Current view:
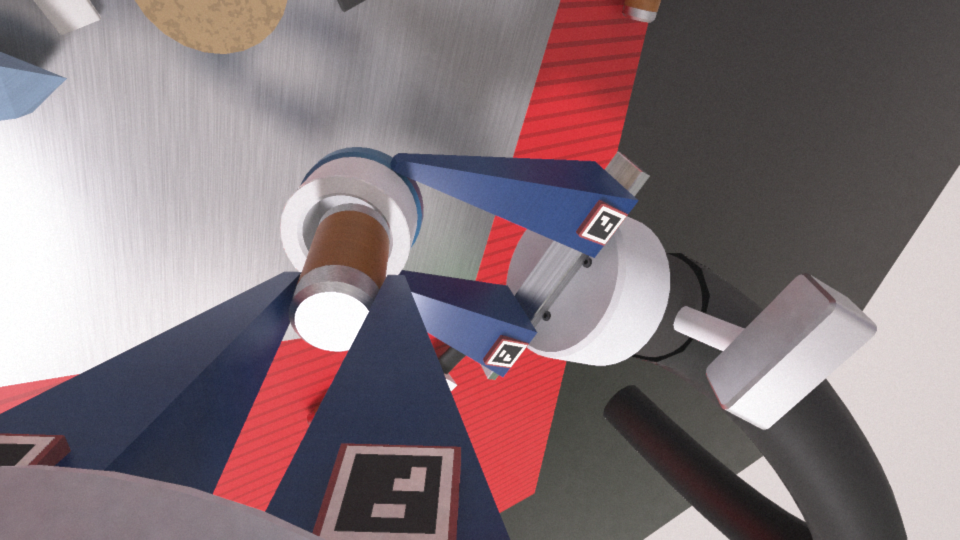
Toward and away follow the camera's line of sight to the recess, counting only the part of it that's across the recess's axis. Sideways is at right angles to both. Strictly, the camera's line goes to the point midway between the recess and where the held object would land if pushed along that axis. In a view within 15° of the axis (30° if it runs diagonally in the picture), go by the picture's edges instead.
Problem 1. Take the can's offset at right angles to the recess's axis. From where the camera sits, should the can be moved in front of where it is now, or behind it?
behind
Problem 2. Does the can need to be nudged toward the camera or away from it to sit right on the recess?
Away from it
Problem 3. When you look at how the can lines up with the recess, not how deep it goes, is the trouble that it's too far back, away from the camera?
No
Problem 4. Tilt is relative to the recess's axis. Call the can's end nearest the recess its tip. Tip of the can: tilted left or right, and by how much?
Left by 8°
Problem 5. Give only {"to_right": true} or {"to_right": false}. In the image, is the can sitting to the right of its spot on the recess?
{"to_right": true}
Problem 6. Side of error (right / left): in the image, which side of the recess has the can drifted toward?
Right
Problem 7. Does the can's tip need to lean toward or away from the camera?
It needs to lean away from the camera.
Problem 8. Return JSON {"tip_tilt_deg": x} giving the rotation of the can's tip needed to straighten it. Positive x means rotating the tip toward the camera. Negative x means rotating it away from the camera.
{"tip_tilt_deg": -3}
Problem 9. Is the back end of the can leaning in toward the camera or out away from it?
away
